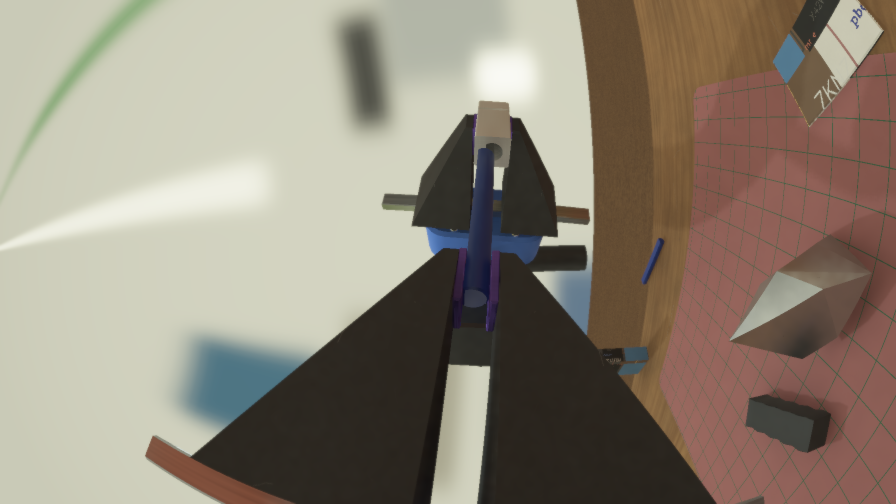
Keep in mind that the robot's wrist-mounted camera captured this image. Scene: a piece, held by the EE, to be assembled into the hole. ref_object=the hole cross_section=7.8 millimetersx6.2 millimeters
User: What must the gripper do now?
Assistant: Tilt the piece's rear end 4° away from the viewer, pivoting on its tip. Shift the piece 3 mm to the right. Then push it straight in.
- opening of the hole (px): [492, 152]
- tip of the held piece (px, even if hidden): [484, 156]
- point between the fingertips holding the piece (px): [478, 264]
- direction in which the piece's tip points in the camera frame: [0.12, -0.71, 0.70]
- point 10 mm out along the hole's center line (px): [491, 167]
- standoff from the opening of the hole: 3 mm
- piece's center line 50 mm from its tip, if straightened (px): [475, 265]
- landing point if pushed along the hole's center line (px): [484, 152]
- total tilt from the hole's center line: 4°
